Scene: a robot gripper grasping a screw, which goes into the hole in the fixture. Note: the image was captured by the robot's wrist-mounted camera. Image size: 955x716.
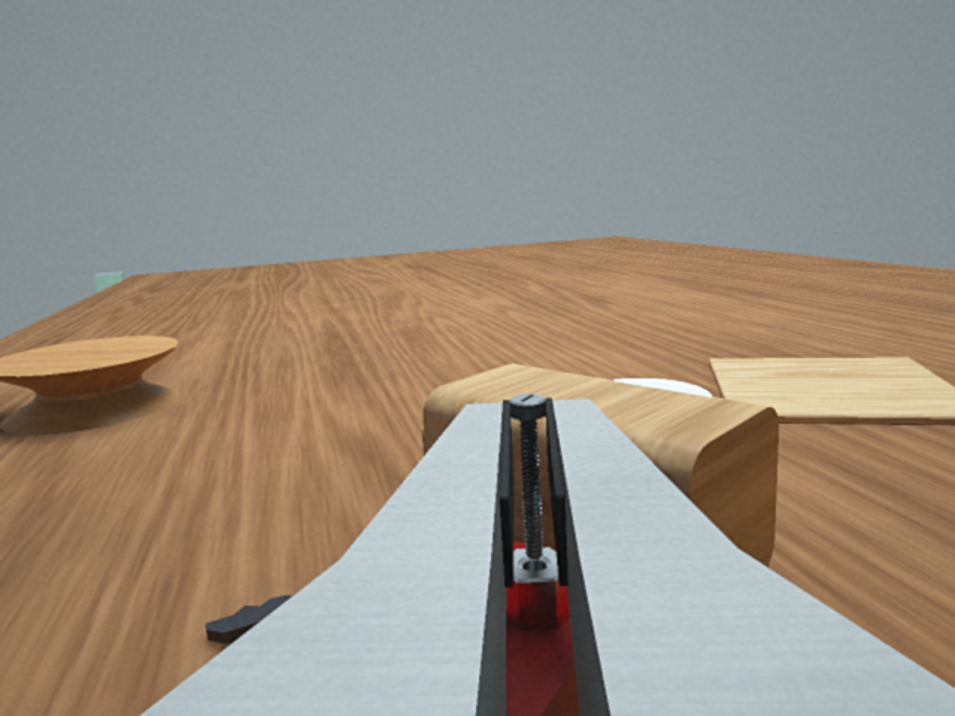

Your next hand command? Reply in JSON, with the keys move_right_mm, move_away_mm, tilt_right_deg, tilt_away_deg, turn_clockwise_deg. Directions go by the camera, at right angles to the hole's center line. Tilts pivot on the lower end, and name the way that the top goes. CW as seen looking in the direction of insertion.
{"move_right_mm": 0.0, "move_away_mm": 0.0, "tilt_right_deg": 0, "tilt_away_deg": 0, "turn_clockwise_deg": 0}
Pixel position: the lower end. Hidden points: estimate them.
(534, 556)
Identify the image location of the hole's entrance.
(534, 562)
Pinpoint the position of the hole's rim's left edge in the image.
(521, 563)
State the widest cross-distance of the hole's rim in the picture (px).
25 px
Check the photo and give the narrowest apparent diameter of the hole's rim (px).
13 px
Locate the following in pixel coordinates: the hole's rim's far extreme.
(534, 556)
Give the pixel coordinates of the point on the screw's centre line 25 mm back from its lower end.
(528, 412)
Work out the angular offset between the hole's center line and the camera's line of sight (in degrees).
60.8°
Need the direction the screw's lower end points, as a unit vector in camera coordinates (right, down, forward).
[0.06, 0.97, 0.23]
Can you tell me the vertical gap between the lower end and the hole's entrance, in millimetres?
1 mm
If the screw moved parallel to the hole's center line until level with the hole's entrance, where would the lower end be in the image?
(534, 562)
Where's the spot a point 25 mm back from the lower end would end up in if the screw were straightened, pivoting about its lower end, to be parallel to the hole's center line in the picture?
(527, 412)
